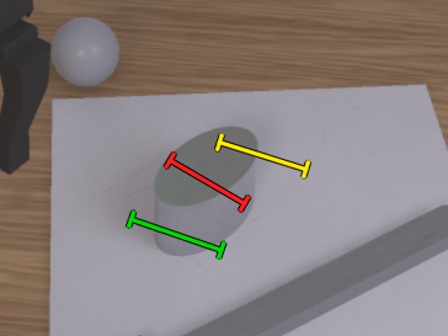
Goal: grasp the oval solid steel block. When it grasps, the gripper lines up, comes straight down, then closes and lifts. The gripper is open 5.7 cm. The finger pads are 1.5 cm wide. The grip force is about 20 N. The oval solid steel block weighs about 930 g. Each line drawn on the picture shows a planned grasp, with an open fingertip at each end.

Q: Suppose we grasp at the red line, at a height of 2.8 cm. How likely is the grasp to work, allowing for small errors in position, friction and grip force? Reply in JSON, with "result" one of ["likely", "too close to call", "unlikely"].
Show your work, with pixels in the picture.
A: Open fingertips: (170, 160) and (244, 203)
Way in: clear.
The fingers overlap it by 1.4 cm from their tips.
Width at the pads: 4.4 cm
Once gripped, the pads press on it head-on.
Weight: about 930 g
Center of mass: (206, 190), 0.1 cm horizontally from the middle of where it's gripped
The pads can hold that.
Answer: {"result": "likely"}
